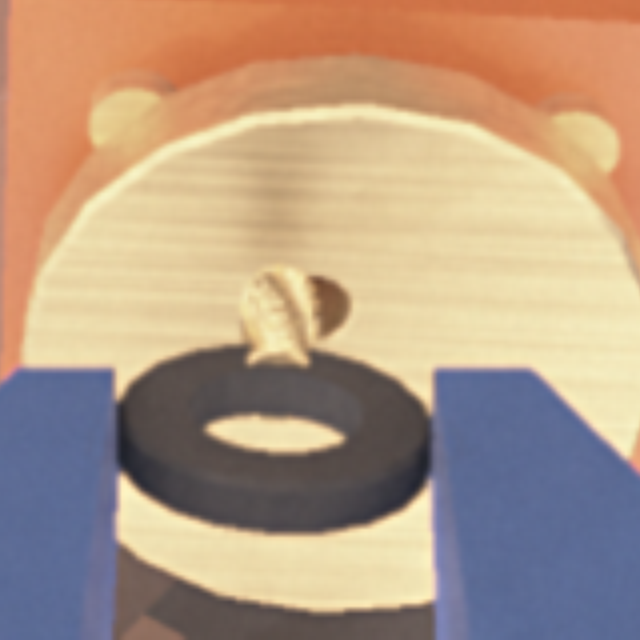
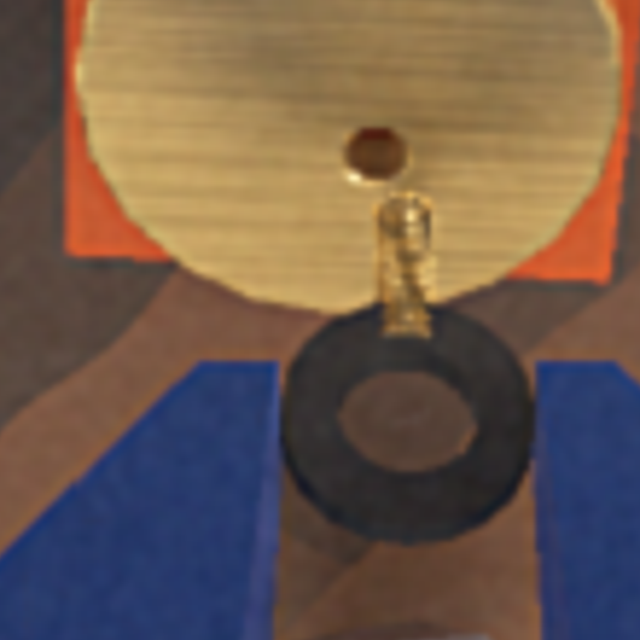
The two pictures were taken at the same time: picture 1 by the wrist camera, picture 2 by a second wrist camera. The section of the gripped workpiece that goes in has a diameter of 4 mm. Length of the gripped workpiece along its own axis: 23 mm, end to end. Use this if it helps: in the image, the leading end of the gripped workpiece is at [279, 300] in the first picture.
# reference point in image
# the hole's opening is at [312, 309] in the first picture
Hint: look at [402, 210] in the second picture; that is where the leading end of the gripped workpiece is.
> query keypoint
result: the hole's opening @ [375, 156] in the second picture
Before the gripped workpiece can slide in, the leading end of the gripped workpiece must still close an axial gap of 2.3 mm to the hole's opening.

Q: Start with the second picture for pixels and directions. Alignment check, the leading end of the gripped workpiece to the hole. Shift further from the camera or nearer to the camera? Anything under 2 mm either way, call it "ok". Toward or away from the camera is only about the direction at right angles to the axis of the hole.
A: Nearer
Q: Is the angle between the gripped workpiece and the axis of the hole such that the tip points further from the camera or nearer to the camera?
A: Nearer
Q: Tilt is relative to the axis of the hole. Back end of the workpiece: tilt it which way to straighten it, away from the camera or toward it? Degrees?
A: Toward the camera, 15°
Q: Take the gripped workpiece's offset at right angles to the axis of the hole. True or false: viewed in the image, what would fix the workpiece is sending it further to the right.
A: False
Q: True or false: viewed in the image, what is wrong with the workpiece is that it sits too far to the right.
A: True
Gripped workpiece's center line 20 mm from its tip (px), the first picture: [272, 479]
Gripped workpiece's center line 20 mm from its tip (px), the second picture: [408, 491]
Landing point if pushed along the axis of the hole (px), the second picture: [402, 188]
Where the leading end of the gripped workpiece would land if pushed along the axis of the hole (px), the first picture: [279, 272]
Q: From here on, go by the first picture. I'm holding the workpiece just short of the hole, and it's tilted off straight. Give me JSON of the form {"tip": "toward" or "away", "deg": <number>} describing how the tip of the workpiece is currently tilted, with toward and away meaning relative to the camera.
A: {"tip": "away", "deg": 15}
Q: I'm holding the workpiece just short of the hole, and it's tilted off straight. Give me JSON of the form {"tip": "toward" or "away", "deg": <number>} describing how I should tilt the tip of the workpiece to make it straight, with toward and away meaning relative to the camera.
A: {"tip": "toward", "deg": 15}
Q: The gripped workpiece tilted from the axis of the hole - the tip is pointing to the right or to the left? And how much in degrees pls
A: Right, 1°
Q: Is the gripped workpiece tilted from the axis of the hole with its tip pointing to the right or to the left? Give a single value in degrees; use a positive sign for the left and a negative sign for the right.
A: -1
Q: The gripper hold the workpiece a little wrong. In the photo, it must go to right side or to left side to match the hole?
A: Right side
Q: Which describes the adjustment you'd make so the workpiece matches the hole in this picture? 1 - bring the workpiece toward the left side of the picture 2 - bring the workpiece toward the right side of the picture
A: 2
